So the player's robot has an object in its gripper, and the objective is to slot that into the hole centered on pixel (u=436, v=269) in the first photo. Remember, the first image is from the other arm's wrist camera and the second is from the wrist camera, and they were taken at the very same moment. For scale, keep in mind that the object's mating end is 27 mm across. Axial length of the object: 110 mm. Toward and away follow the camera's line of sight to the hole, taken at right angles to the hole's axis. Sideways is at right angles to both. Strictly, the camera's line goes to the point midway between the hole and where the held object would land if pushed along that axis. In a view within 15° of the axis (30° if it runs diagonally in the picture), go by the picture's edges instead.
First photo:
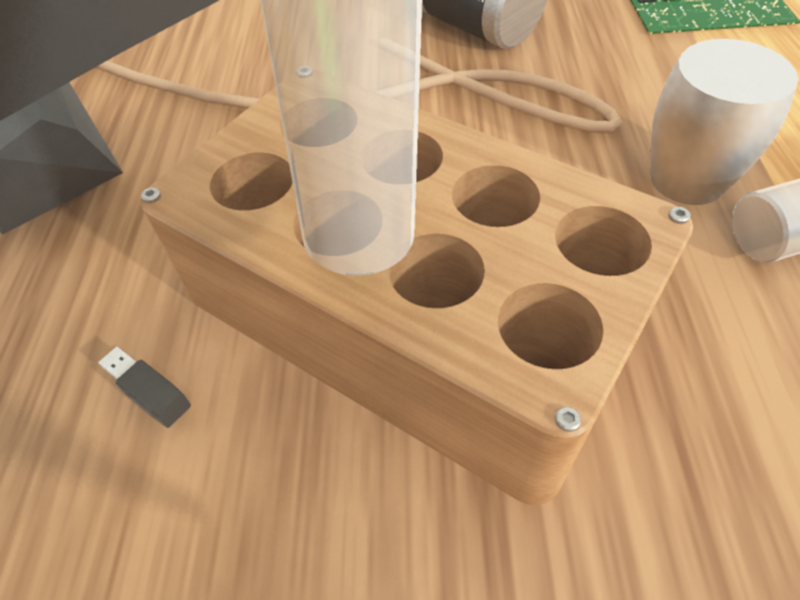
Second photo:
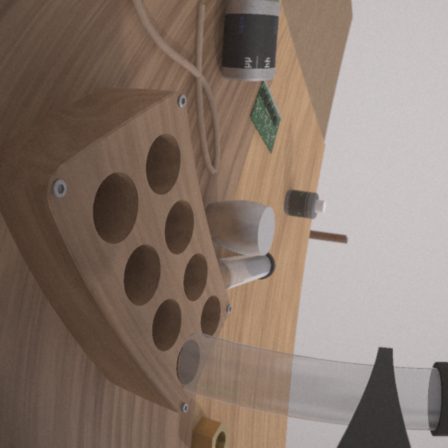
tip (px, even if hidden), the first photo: (358, 235)
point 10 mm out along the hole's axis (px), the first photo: (436, 246)
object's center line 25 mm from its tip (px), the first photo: (352, 153)
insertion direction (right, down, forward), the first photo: [0.04, 0.59, 0.80]
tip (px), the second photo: (191, 361)
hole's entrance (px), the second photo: (167, 325)
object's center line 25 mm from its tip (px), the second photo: (245, 375)
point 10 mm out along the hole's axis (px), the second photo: (183, 330)
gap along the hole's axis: 27 mm
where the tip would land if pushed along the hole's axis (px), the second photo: (142, 342)
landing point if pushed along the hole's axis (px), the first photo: (367, 300)

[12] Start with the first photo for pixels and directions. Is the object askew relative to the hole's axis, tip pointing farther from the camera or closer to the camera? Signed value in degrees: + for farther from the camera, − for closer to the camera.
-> -1

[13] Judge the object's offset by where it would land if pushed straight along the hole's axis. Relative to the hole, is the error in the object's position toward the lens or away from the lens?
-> Toward the lens

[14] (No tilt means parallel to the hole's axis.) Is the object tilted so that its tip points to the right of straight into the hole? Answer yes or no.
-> no

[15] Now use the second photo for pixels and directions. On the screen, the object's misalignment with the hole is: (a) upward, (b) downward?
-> (b) downward

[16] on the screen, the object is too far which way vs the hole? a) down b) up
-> a

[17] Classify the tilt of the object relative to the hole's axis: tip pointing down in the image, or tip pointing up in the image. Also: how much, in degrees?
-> 1 degree down

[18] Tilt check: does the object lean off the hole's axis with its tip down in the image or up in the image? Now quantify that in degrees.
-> 1 degree down
